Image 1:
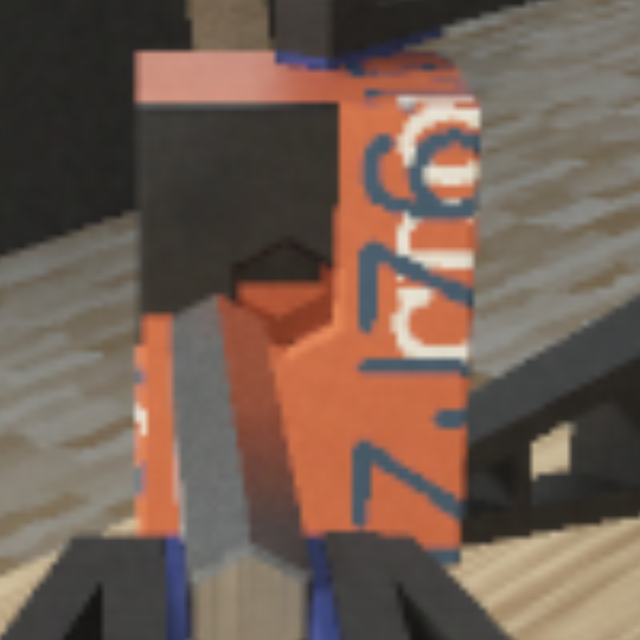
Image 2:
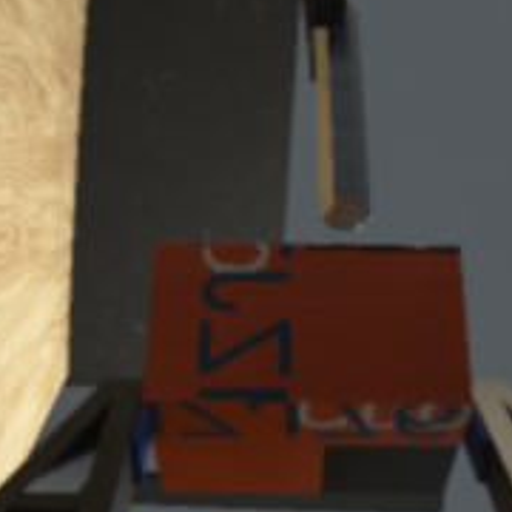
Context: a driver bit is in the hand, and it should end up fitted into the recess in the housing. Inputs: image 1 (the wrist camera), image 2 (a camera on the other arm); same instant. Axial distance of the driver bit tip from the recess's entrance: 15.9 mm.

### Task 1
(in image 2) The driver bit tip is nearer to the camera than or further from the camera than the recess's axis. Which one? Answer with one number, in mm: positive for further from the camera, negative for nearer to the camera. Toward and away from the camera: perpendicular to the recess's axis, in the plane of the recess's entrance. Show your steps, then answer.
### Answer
Image 2: leading end at [345, 218], recess at [332, 305]
Image 1: leading end at [215, 344], recess at [286, 300]
Let g be the gap along the axis, d the offset away from image 2's camera, and s the offset to the right in image 2
s ≈ 1.8 mm
In image 2 it looks 10.6 mm out along the axis: 0.84 g - 0.54 d = 10.6
In image 1 it looks -4.5 mm across the axis (right is positive): -0.96 d + 0.27 s = -4.5
Solving: g = 16.0 mm, d = 5.2 mm
Answer: 5.2

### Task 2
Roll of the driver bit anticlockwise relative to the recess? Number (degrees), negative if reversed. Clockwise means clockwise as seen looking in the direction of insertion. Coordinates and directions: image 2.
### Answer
0
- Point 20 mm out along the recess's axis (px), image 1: [307, 401]
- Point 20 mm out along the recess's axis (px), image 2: [329, 166]
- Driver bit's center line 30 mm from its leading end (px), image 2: [337, 46]
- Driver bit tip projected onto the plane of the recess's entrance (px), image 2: [348, 329]
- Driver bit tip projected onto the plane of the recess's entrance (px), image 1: [207, 268]

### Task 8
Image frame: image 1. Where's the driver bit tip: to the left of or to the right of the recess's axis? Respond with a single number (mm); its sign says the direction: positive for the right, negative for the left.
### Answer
-4.6

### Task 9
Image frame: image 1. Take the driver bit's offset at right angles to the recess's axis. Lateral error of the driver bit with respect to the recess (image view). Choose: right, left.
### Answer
Left
